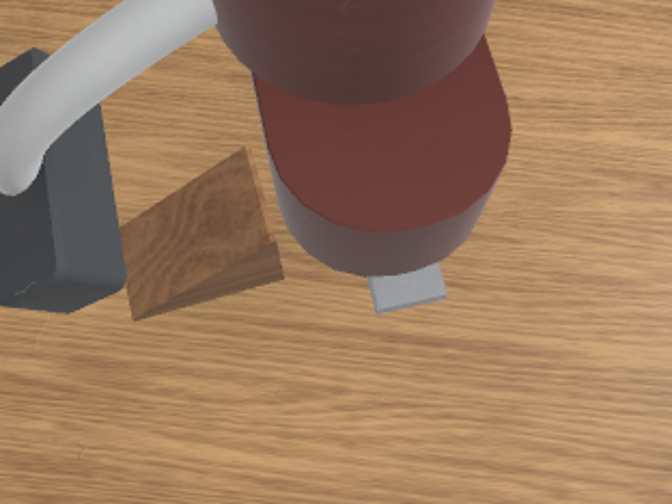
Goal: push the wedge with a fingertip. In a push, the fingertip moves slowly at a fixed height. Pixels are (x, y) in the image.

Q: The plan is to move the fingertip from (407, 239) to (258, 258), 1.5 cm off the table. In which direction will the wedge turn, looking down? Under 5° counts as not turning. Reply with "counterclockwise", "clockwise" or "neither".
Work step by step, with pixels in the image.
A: In the image, it goes mostly left.
The center of mass is at (216, 236).
The push's line passes below the center of mass.
Pushing left, below the center of mass, turns it clockwise.
Answer: clockwise
